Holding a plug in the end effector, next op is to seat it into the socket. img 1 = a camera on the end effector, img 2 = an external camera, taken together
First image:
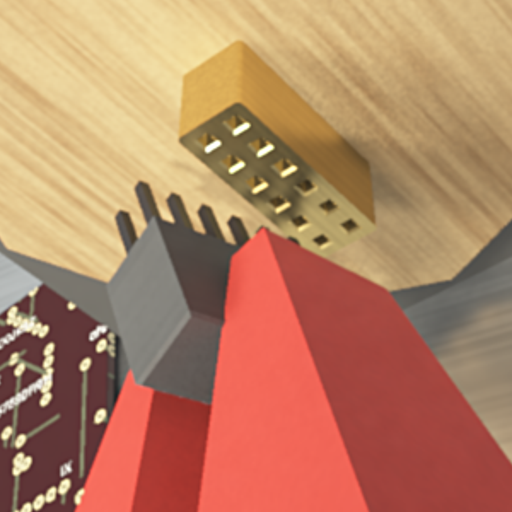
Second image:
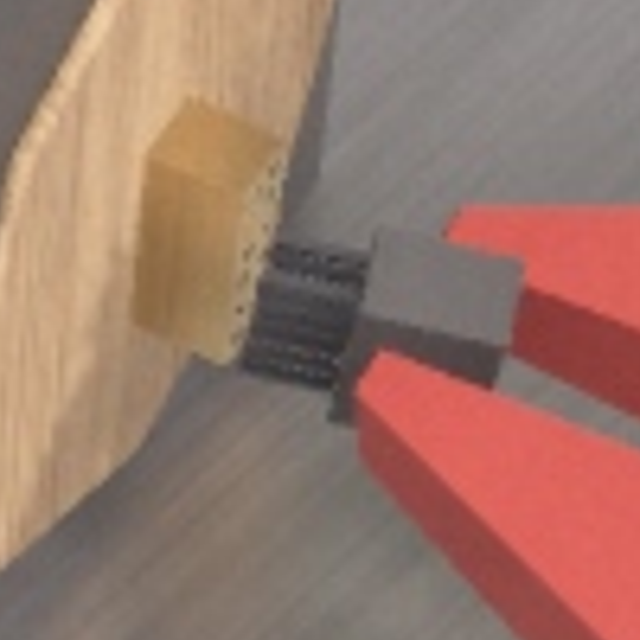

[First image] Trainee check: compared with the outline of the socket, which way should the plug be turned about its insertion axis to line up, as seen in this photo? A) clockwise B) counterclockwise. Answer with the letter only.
A
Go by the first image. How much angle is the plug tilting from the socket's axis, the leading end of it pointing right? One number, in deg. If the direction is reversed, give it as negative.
-16.8
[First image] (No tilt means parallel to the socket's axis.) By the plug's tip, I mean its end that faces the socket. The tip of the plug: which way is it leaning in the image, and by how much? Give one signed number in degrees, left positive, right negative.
16.8°
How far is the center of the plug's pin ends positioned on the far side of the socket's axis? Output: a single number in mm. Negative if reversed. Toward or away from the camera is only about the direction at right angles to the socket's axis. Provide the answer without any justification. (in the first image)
2.5
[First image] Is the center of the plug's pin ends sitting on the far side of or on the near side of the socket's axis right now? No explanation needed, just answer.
far side
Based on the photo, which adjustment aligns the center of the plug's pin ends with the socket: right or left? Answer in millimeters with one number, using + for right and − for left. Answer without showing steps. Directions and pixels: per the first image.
6.8
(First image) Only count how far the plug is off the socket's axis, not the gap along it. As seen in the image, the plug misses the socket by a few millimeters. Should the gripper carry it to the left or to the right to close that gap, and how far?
To the right, 6.8 mm
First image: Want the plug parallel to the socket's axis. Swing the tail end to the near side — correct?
no
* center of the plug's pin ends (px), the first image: (209, 228)
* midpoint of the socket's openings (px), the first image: (280, 186)
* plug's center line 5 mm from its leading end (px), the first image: (223, 261)
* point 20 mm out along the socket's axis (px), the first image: (283, 355)
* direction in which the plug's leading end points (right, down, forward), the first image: [-0.29, -0.53, 0.79]
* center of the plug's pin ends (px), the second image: (254, 302)
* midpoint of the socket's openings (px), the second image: (255, 253)
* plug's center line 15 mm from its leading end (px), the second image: (431, 343)
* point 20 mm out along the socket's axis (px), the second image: (468, 347)
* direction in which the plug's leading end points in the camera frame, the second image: [-0.97, -0.23, 0.04]
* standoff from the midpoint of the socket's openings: 3.3 mm
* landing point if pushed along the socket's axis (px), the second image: (219, 287)
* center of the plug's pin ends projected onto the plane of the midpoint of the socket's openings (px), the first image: (210, 203)
